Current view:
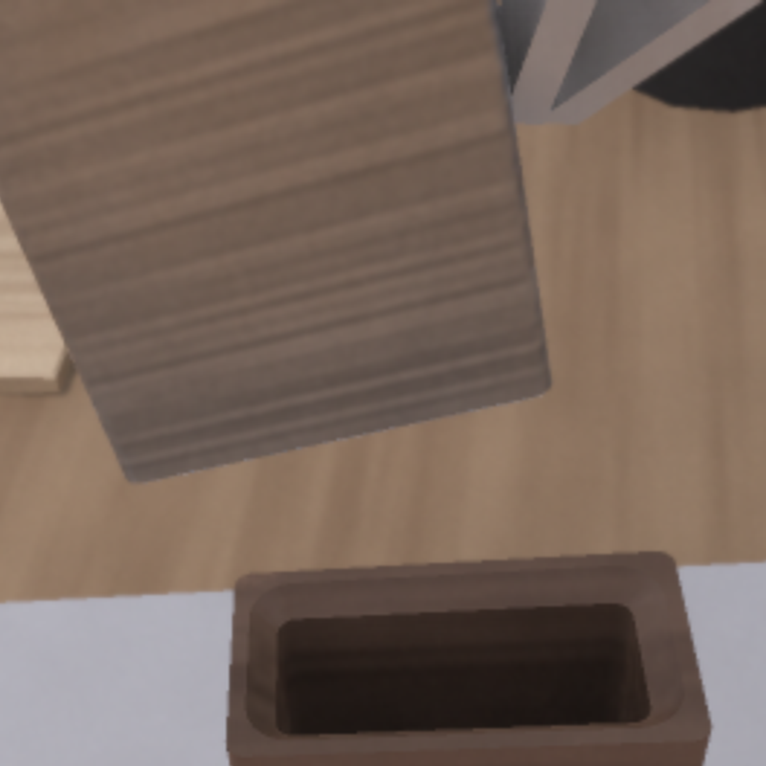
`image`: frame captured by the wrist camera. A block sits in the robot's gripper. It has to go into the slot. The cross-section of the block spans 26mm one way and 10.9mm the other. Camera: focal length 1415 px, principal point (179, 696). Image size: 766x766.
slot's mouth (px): (455, 650)
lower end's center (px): (329, 389)
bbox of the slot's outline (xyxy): [272, 583, 656, 719]
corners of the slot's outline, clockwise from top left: (275, 602), (633, 583), (656, 704), (272, 719)
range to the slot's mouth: 10.6 cm
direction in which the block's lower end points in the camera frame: [0.30, 0.62, 0.73]
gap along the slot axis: 24 mm
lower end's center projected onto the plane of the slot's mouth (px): (349, 645)

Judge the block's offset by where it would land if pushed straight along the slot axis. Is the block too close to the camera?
No.

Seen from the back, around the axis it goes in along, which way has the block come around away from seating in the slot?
Counterclockwise

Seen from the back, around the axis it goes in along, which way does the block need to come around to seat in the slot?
Clockwise

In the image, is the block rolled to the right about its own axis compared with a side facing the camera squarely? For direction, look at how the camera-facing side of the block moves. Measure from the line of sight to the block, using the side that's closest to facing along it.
no

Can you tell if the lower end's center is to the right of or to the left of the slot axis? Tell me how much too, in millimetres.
8 mm left
